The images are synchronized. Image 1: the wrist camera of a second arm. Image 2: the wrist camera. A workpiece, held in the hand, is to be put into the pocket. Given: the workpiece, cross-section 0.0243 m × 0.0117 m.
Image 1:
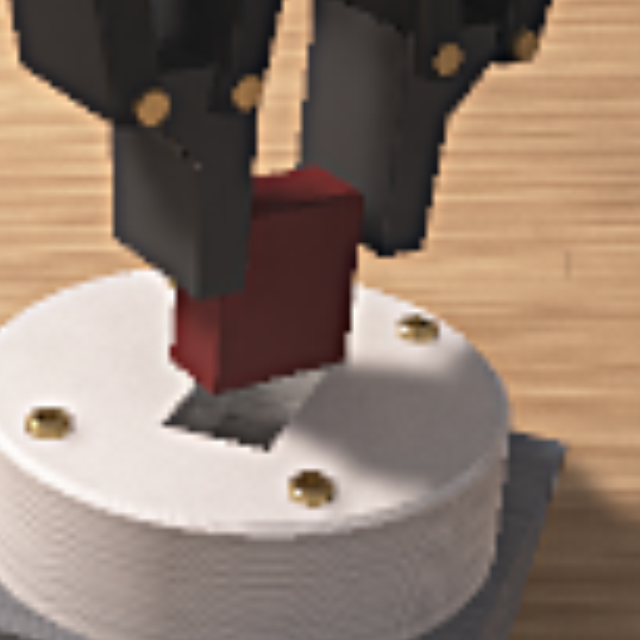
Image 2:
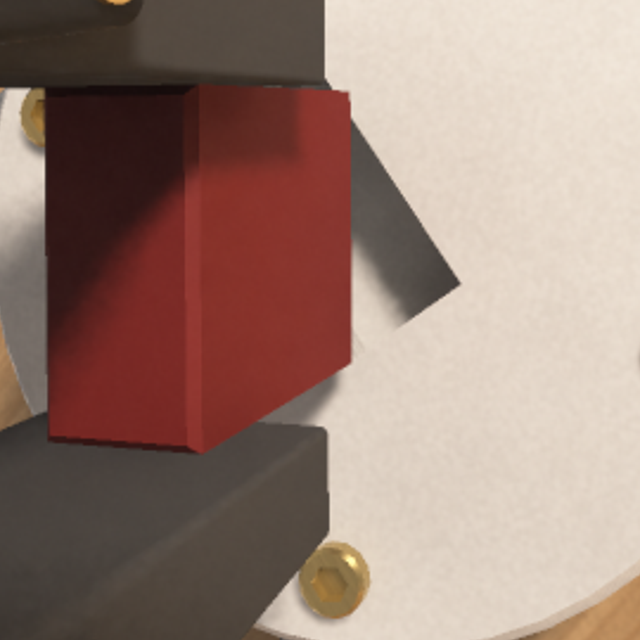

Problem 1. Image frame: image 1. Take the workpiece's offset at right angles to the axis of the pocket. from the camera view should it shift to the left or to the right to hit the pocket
to the left
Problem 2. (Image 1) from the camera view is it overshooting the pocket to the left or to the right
to the right
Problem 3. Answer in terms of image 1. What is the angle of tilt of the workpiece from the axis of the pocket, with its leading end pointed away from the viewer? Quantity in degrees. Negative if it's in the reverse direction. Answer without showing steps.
-1
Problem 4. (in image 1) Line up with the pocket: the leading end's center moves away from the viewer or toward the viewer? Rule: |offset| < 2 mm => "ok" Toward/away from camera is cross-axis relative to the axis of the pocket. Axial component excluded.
ok
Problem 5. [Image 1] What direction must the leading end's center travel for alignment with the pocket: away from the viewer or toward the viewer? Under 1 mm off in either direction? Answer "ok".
toward
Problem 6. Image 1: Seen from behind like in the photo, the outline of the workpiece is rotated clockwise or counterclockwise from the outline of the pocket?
clockwise
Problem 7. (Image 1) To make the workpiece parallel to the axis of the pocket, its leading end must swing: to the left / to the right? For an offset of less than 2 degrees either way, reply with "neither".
neither
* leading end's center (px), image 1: [258, 364]
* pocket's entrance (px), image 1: [249, 393]
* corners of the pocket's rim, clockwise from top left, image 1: [231, 340], [332, 363], [268, 451], [160, 425]
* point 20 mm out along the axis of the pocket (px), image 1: [258, 273]
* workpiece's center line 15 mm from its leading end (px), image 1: [266, 273]
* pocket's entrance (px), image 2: [307, 203]
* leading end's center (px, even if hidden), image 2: [294, 225]
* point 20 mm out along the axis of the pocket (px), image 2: [203, 218]
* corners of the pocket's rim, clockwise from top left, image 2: [165, 128], [292, 28], [461, 284], [322, 380]
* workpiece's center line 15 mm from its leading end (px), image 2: [214, 244]
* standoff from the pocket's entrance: 4.2 mm
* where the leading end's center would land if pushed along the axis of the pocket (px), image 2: [312, 221]
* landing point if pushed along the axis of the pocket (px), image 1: [256, 389]
